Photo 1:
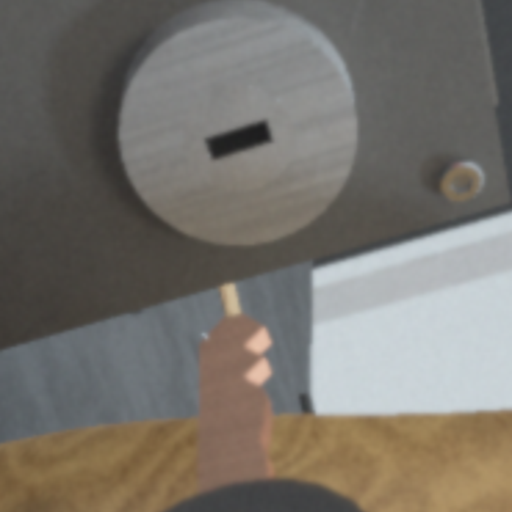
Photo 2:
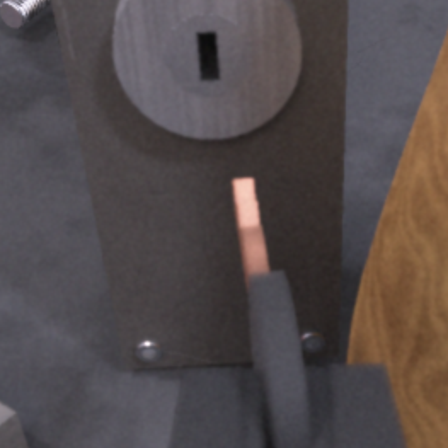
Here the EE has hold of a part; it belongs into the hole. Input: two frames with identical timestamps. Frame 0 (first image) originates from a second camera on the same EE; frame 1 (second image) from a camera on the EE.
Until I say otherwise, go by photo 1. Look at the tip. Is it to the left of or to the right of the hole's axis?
Left
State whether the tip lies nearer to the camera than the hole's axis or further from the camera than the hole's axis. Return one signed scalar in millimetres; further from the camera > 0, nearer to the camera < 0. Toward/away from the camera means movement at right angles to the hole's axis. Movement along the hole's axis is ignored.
+4.2
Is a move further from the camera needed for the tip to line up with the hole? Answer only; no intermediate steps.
No
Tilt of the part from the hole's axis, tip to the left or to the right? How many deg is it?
1° right
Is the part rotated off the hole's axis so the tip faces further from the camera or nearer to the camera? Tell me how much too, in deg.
4° nearer
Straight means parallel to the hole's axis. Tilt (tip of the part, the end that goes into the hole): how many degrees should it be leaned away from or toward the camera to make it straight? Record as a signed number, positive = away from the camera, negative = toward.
4°
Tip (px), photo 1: (236, 323)
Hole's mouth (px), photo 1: (238, 140)
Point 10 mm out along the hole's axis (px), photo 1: (240, 185)
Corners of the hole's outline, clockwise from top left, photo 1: (203, 138), (266, 118), (273, 141), (211, 161)
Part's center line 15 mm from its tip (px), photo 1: (236, 426)
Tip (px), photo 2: (242, 186)
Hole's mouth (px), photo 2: (208, 56)
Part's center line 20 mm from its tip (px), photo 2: (260, 291)
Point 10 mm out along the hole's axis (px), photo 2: (209, 92)
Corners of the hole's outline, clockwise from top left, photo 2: (196, 32), (216, 31), (220, 80), (200, 81)
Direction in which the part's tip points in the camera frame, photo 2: [-0.15, -0.77, 0.62]
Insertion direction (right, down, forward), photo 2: [-0.09, -0.75, 0.65]
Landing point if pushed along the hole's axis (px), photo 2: (234, 69)
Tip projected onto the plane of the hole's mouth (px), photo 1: (231, 173)
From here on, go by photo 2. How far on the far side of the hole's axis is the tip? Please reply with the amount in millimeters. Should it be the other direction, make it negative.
+2.0
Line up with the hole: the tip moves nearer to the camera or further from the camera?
Nearer
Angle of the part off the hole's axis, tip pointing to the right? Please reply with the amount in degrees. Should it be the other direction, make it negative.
-4
